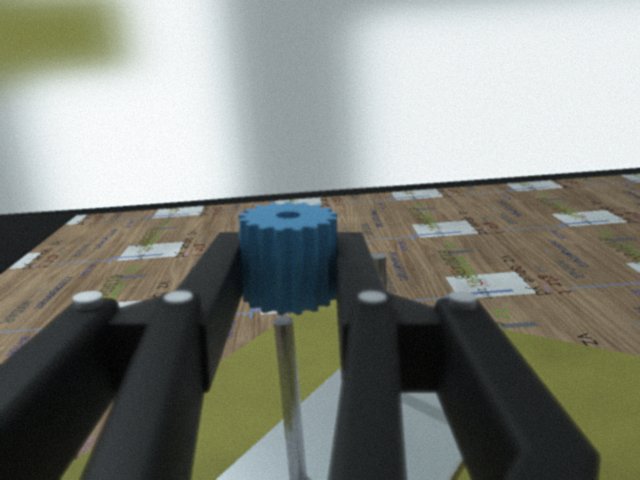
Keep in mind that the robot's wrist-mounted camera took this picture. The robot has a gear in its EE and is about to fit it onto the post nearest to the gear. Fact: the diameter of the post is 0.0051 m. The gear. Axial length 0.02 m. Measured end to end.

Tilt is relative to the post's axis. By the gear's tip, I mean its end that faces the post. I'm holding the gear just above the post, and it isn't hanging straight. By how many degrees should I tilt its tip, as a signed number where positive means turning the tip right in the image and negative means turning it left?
4°
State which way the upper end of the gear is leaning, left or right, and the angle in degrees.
Right, 4 degrees
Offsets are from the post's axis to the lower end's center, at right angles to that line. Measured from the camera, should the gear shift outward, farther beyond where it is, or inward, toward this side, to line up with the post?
Outward
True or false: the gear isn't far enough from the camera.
True
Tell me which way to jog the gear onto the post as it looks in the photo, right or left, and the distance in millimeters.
Left, 2.2 millimeters
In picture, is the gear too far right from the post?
Yes
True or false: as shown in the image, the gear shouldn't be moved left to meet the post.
False
